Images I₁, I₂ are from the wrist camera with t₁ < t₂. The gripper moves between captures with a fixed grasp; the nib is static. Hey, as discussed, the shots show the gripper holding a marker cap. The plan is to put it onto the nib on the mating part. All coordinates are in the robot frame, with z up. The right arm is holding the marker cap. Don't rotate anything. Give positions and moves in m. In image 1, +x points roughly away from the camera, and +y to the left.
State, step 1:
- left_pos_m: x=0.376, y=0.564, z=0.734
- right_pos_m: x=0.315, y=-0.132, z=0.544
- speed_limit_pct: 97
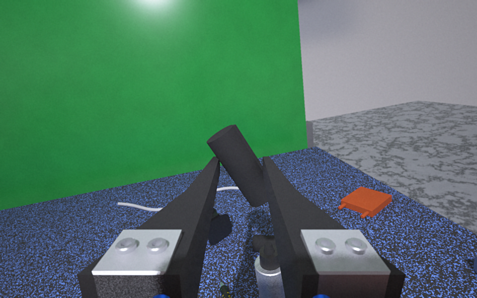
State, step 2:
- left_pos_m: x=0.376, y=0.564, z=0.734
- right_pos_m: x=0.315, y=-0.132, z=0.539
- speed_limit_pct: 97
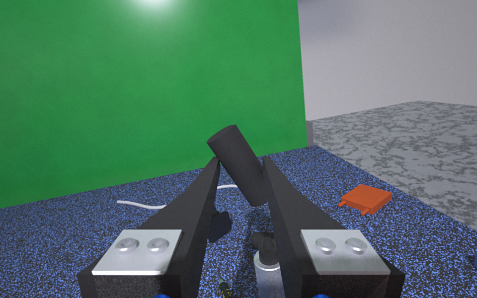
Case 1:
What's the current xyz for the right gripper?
x=0.315, y=-0.132, z=0.539
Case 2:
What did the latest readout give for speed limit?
97%
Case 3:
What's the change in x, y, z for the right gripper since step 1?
x=0.000, y=0.000, z=-0.005
